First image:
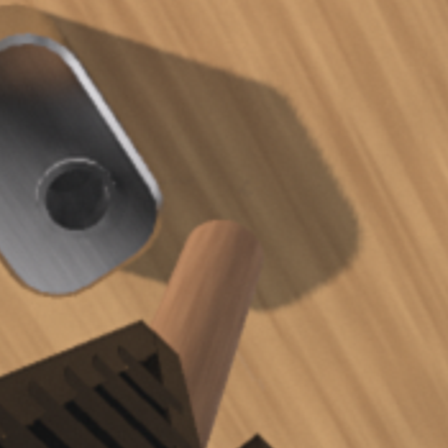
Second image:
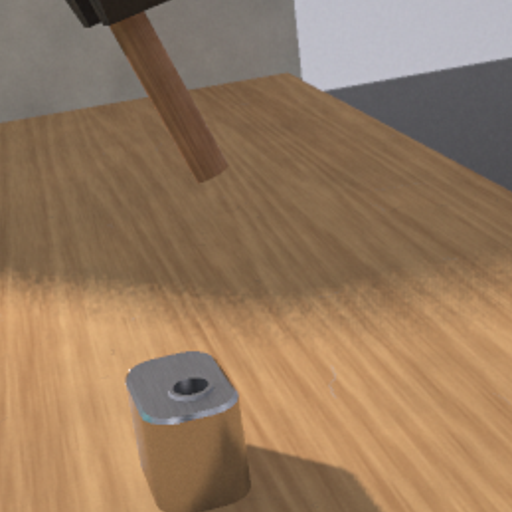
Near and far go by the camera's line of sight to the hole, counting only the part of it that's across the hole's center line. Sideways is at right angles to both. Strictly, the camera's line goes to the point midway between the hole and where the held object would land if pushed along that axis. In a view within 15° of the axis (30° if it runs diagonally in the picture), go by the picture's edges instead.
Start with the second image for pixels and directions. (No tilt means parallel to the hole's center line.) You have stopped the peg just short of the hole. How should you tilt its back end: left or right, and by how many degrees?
Right, 21°
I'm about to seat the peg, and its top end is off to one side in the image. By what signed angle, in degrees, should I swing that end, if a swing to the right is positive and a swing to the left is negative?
21°
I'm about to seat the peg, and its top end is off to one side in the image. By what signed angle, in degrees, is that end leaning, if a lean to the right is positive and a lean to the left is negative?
-21°
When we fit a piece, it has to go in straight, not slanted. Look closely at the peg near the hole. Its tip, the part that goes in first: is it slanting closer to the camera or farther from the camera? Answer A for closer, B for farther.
A
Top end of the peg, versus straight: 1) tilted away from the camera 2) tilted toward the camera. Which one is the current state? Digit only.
1
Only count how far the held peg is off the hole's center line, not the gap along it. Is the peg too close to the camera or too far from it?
Too far
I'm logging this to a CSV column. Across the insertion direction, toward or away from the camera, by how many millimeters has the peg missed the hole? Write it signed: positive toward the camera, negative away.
-5
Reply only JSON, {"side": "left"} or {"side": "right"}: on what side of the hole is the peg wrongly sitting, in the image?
{"side": "right"}
